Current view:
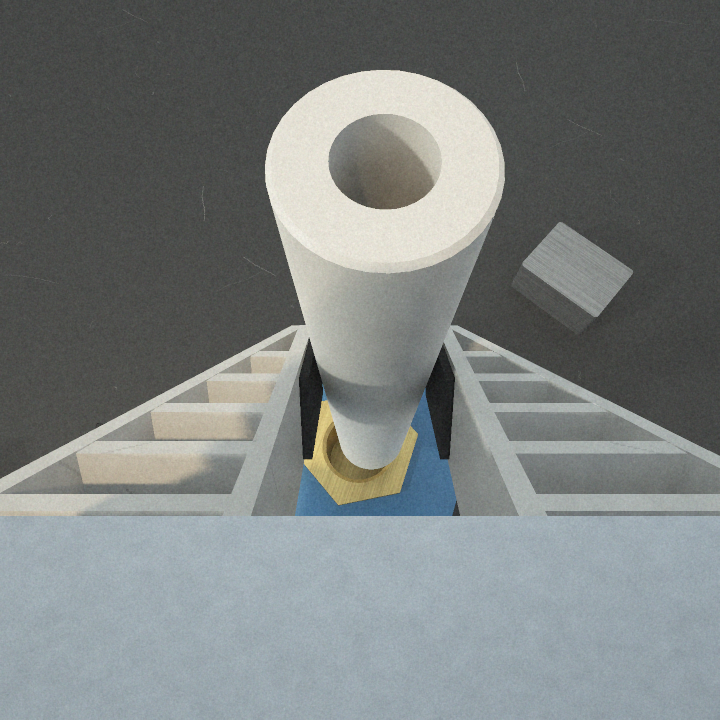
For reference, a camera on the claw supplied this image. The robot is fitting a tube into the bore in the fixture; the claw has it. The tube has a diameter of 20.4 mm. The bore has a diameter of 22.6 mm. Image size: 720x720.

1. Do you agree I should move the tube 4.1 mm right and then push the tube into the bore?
No. That move goes the wrong way. Tilt the tube's top 3° up in the image, pivoting on its tip. Move the tube 4.1 mm left. Then guide it straight in.
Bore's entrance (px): (358, 445)
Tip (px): (371, 437)
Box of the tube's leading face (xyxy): [339, 406, 402, 469]
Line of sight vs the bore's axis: 12°
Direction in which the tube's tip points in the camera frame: [0.00, 0.30, 0.95]

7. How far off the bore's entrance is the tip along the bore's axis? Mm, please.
Hard to tell from nearly end-on: probably 4 to 24 mm. A side view would settle it.
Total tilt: 3°
